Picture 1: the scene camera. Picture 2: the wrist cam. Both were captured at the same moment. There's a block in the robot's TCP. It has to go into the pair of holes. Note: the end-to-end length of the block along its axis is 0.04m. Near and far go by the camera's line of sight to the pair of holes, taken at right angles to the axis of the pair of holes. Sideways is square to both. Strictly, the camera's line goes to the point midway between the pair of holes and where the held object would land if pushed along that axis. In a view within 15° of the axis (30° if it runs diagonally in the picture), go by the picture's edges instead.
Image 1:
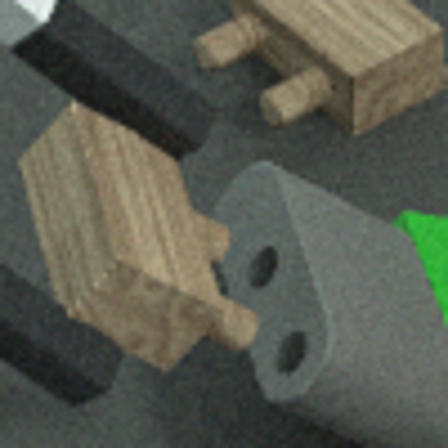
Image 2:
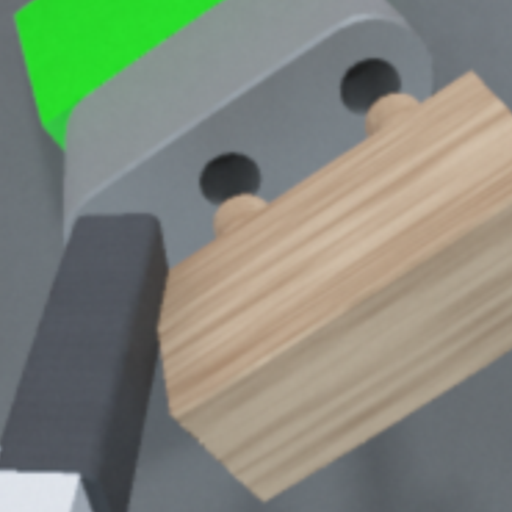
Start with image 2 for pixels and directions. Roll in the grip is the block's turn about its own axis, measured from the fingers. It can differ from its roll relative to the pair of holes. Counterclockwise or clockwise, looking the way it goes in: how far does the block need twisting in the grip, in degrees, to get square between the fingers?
clockwise, 29 degrees
